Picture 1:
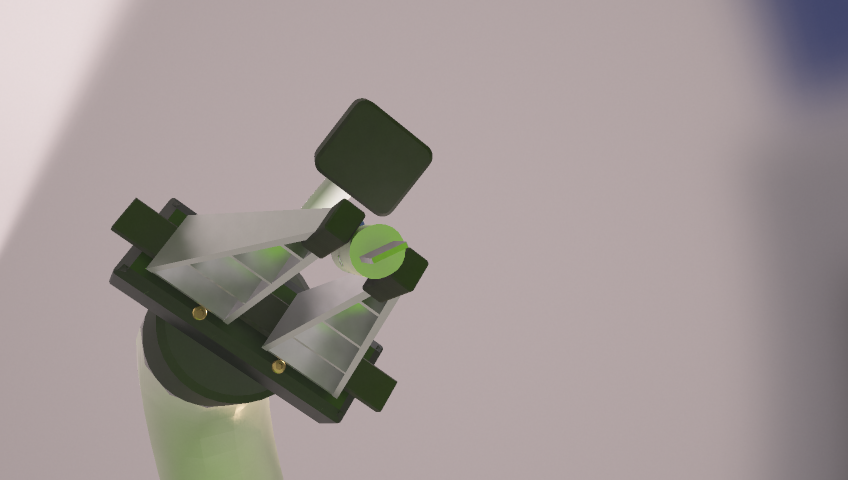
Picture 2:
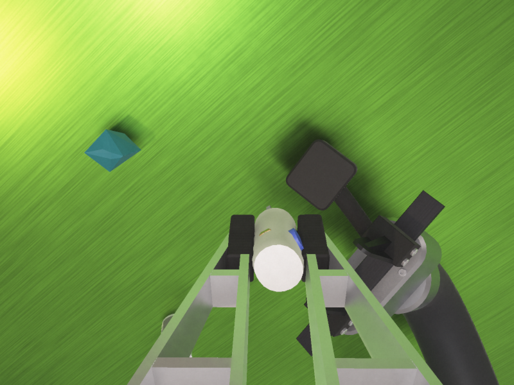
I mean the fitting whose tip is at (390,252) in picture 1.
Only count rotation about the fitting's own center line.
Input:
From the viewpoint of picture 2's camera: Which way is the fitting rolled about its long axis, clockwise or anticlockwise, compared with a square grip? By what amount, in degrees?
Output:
29 degrees anticlockwise
